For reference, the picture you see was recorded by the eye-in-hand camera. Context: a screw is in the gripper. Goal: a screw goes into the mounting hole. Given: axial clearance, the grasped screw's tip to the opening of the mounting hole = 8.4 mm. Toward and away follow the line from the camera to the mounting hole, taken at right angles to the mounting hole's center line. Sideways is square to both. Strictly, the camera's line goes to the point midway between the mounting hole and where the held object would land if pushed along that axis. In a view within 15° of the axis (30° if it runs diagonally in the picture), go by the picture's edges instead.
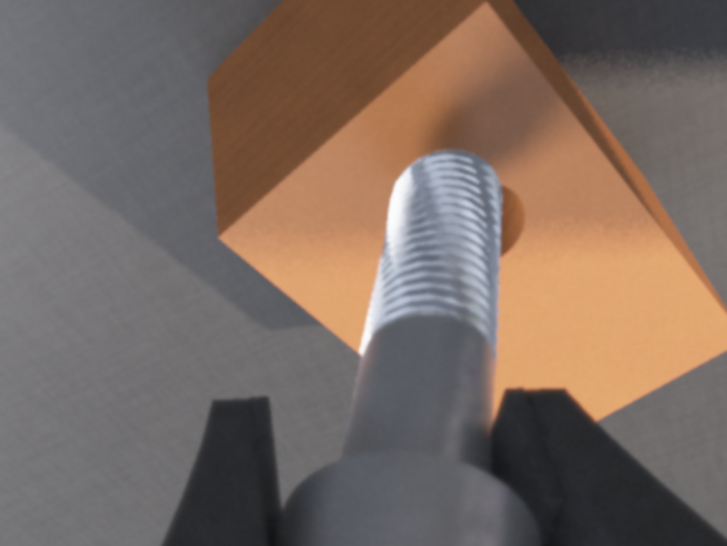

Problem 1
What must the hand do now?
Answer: Swing the screw's tail end 12° right and 12° away from the camera, pivoting on its leading end. Move the screw 0.0017 m right and 0.0141 m away from the camera. Then guide it straight in.
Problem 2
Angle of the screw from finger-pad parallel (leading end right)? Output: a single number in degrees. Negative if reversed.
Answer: +16
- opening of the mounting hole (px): [471, 229]
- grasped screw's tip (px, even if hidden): [446, 196]
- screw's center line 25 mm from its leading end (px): [436, 287]
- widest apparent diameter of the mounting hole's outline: 113 px
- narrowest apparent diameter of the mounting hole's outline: 82 px
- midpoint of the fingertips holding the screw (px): [374, 446]
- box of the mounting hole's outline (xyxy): [418, 183, 524, 272]
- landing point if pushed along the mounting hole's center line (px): [436, 166]
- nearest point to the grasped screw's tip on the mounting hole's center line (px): [482, 260]
